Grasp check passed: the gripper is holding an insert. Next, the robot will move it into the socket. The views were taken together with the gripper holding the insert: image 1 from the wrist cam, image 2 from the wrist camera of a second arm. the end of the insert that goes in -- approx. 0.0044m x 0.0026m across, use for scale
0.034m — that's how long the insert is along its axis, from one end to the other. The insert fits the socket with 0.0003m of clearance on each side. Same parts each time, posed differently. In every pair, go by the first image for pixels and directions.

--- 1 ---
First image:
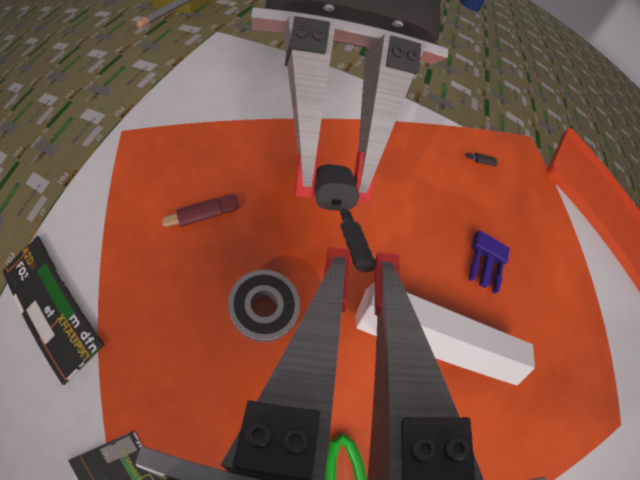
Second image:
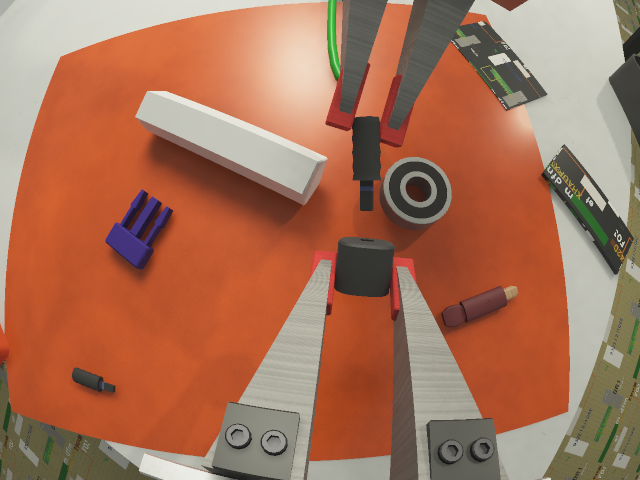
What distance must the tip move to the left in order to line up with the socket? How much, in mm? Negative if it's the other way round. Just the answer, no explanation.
+2.8

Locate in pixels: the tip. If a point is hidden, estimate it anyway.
[344, 211]

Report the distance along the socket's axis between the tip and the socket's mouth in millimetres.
11.6 mm

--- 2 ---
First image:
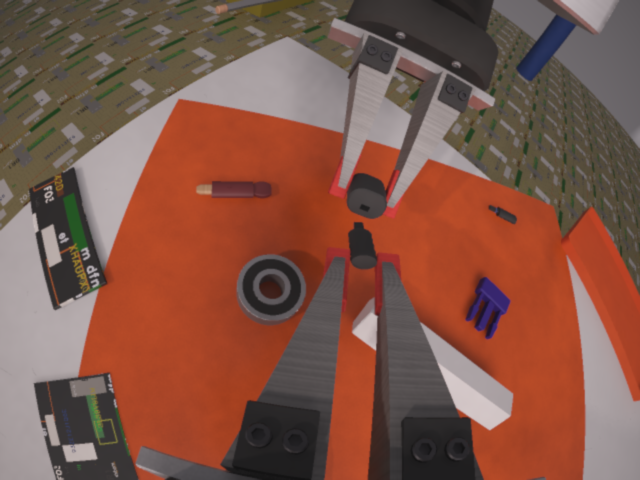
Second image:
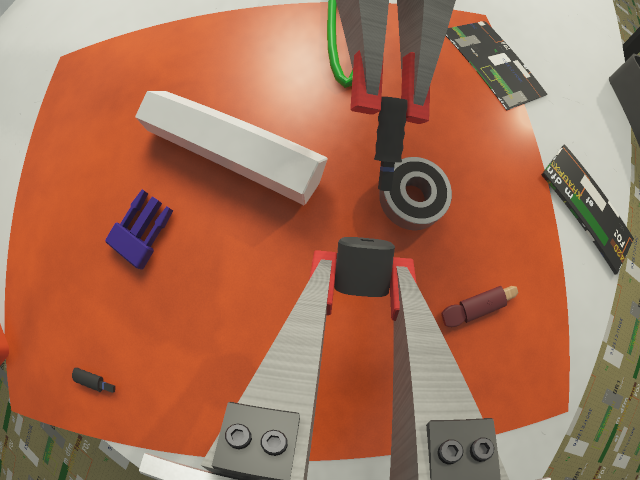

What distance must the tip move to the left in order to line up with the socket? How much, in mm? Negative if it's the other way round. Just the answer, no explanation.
-3.4

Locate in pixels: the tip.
[358, 224]

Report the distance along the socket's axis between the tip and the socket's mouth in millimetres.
19.5 mm

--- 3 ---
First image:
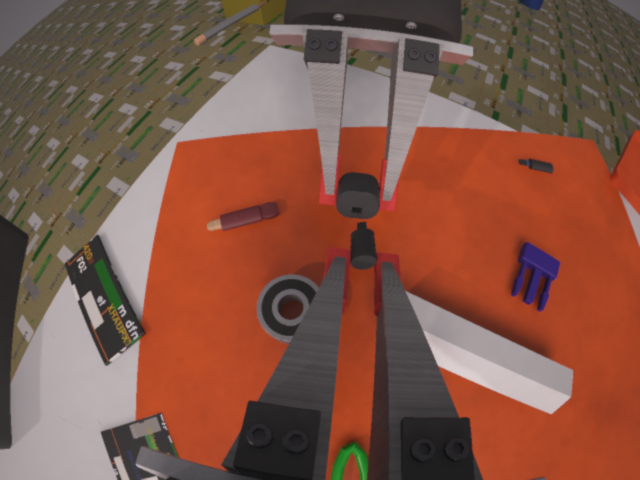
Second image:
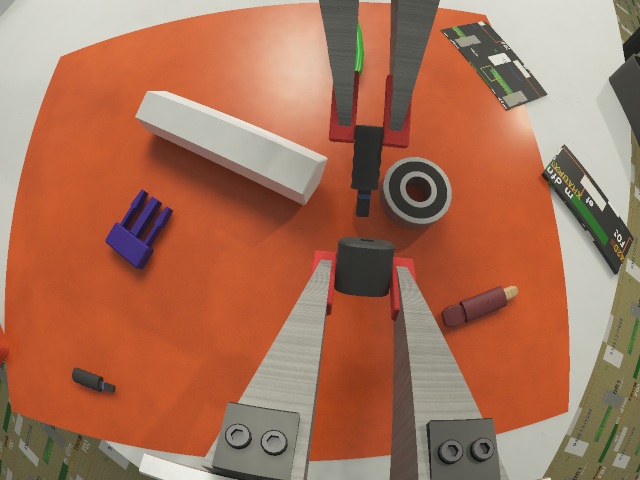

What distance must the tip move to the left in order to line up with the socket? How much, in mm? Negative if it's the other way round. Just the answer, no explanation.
+2.7

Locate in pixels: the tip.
[361, 224]

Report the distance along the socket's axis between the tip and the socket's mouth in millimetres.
9.0 mm

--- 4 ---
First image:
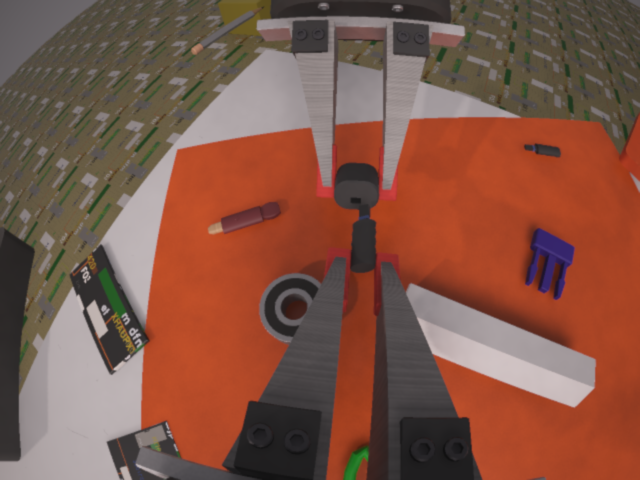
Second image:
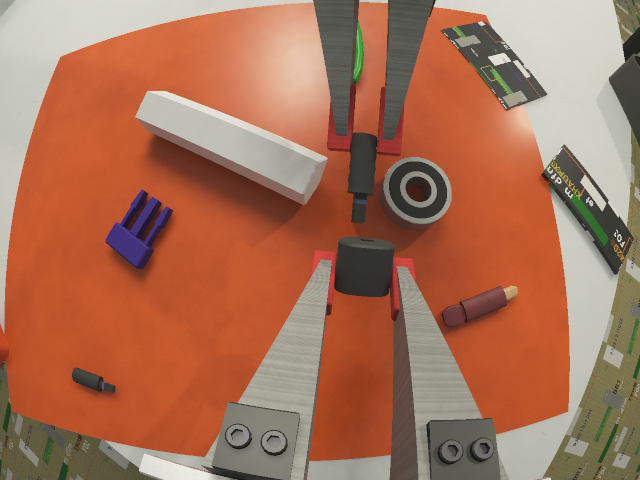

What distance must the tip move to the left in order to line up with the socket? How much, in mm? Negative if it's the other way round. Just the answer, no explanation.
+4.2

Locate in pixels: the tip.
[364, 206]

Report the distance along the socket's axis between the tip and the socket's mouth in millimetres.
6.4 mm
